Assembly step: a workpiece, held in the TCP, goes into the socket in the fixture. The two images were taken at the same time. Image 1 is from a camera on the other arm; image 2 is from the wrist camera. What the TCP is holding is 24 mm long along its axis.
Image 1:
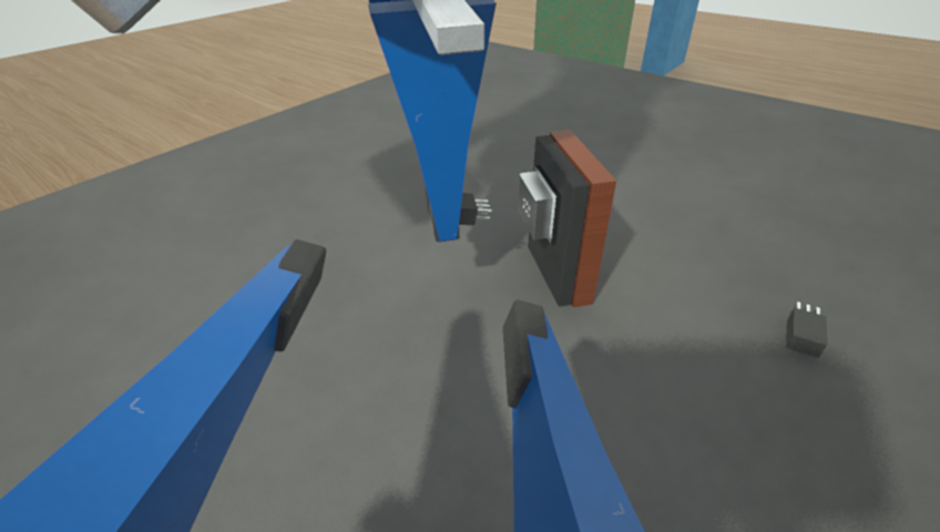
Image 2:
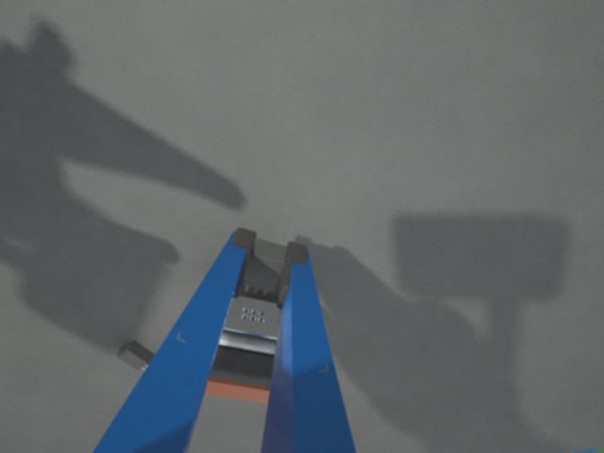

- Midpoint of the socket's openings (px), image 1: (526, 206)
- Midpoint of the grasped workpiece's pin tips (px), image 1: (488, 210)
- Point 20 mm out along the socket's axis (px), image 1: (480, 212)
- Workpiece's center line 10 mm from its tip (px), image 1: (464, 208)
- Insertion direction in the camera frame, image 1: [0.98, -0.14, 0.15]
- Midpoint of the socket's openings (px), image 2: (253, 315)
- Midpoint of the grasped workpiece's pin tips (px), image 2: (255, 289)
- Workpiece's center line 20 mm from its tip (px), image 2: (268, 257)
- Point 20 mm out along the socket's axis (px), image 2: (264, 281)
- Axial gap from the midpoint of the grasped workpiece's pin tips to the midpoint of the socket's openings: 17.1 mm
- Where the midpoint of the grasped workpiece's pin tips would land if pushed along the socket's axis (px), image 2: (246, 318)
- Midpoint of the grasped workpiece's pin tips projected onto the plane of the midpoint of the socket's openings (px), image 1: (528, 205)

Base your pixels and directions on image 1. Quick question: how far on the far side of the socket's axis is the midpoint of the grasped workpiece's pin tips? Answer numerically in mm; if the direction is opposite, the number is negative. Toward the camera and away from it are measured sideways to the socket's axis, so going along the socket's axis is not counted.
-3.5

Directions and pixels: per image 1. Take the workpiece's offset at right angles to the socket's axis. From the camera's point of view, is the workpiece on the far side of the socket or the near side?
The near side

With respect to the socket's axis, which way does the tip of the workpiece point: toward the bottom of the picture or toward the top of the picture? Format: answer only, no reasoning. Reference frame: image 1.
Down

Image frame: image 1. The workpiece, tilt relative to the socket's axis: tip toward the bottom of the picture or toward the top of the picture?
Down

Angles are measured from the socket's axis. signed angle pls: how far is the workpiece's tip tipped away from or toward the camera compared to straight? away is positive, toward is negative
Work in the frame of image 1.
+5°
